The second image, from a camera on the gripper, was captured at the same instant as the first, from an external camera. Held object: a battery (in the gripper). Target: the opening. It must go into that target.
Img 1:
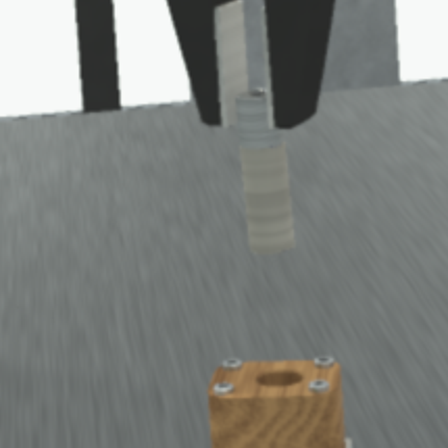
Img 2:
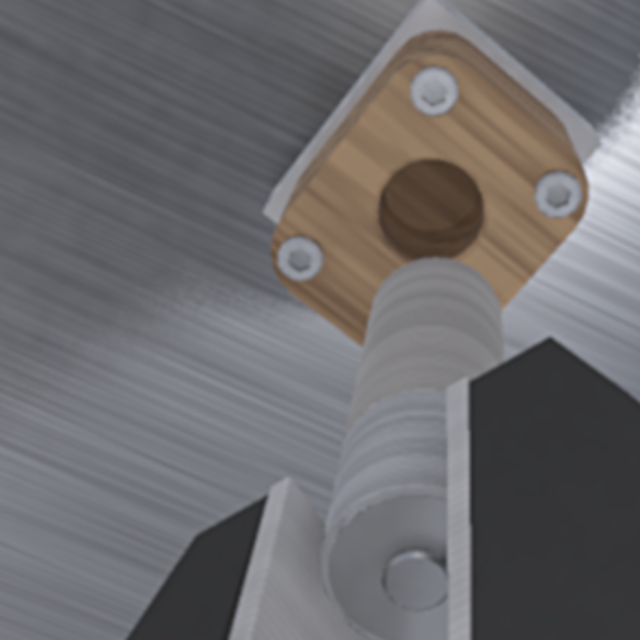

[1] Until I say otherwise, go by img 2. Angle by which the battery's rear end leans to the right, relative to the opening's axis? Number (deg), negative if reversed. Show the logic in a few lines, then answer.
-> Tip at (436, 319)
50 mm back along its center line: (417, 573)
If it were straight, that would be at (432, 560)
The difference has a component of 15.0 px to the left
At about 13.97 px/mm, that's 15.0 / 13.97 = 1.1 mm
Its rear end leans asin(1.1 / 50) = 1° that way, so its tip points to the right
Answer: -1
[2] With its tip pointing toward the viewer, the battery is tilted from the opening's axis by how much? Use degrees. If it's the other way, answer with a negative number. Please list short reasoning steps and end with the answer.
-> If it were straight, the battery would be seen about 20° from end-on
It's seen about 21° from end-on
Its rear end leans 21 - 20 = 1° away from the viewer, so its tip points toward the viewer
Answer: 1
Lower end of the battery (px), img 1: (272, 248)
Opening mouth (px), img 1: (280, 377)
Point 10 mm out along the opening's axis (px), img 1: (278, 347)
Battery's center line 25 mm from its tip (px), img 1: (265, 171)
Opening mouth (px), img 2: (431, 213)
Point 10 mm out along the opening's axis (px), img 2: (430, 233)
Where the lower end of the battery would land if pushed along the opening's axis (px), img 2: (437, 215)
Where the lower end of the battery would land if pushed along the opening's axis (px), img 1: (281, 378)
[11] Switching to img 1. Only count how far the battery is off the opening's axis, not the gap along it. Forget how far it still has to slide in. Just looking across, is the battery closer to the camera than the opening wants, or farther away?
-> closer
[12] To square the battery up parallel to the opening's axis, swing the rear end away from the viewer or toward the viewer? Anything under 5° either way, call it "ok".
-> ok
